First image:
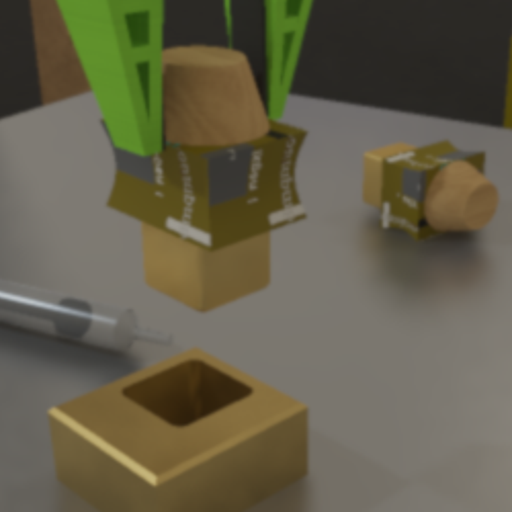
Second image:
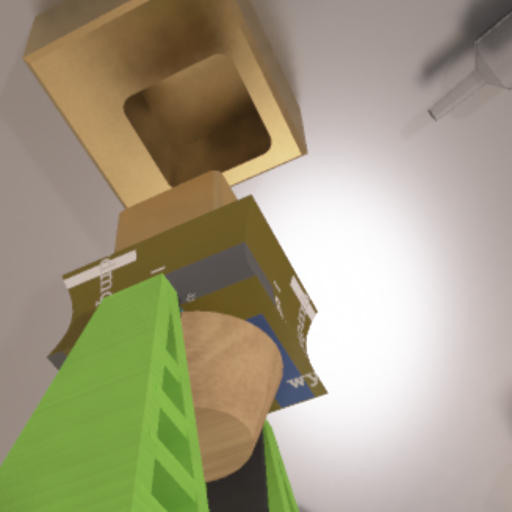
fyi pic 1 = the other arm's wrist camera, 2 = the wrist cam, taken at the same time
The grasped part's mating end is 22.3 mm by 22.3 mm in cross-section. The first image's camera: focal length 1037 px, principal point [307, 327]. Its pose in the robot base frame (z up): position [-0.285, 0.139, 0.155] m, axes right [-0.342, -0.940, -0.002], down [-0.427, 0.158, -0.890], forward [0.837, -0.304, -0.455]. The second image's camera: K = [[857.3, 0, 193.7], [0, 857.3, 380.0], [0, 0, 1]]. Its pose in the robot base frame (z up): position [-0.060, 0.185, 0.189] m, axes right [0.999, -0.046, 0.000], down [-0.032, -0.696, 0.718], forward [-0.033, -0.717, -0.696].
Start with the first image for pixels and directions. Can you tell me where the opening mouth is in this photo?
[187, 391]
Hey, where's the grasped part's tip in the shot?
[207, 285]
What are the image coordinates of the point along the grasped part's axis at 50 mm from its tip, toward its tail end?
[201, 77]
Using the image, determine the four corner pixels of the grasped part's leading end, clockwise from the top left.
[145, 284], [212, 260], [270, 286], [202, 313]
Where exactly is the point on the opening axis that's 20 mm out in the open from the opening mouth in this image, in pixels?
[182, 320]
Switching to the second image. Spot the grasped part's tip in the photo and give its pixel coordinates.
[193, 230]
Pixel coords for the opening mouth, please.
[198, 126]
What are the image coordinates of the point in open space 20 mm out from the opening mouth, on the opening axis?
[199, 177]
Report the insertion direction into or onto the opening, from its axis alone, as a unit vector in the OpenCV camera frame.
[0.00, -0.72, 0.70]
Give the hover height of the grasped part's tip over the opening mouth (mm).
28.9 mm
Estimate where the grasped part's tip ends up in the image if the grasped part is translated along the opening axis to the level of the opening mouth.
[193, 152]
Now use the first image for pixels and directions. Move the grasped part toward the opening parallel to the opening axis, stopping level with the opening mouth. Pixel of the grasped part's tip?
[213, 389]
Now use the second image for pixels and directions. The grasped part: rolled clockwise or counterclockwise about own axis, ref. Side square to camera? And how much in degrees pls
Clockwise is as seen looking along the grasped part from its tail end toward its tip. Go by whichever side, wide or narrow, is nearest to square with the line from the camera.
Counterclockwise, 29°
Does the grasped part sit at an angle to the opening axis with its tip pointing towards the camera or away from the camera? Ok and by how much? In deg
Towards, 1°
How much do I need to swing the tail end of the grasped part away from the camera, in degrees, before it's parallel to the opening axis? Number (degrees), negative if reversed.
-1
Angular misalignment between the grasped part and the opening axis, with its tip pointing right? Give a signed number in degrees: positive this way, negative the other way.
1
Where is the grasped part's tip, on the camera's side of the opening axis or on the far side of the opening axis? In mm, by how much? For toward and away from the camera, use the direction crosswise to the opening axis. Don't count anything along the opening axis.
Far side, 6.4 mm
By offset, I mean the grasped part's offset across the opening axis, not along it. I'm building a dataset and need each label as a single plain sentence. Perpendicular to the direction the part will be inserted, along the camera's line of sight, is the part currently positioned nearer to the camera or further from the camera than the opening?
It is positioned further from the camera.
